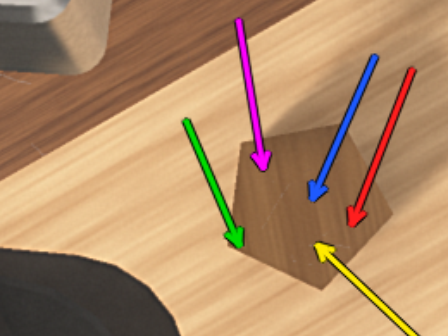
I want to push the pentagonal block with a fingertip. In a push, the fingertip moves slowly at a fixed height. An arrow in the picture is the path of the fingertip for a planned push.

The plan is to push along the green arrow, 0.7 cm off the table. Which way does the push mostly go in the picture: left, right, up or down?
down

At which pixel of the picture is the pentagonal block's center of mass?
(306, 202)

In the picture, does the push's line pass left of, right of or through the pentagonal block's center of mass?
Left of it

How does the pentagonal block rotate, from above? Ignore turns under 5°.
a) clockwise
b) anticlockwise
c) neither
b
